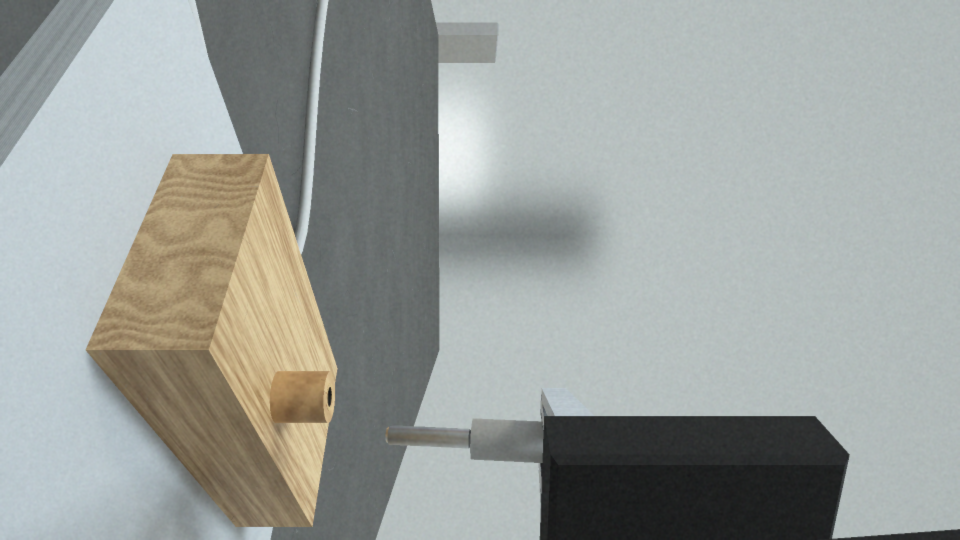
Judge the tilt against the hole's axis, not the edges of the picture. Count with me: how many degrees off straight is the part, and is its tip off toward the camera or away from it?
4 degrees, away from the camera.
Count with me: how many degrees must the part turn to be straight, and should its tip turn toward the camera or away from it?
4 degrees, toward the camera.
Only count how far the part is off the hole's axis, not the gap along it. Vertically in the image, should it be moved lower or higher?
Higher
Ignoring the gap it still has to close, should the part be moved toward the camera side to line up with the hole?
No
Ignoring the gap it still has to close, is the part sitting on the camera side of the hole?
Yes
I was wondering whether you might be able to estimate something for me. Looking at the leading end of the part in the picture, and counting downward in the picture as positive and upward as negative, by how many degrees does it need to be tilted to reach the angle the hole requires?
+2°
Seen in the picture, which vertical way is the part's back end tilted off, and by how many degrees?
Down, 2°
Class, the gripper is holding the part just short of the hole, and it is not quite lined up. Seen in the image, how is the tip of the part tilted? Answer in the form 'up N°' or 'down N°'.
up 2°
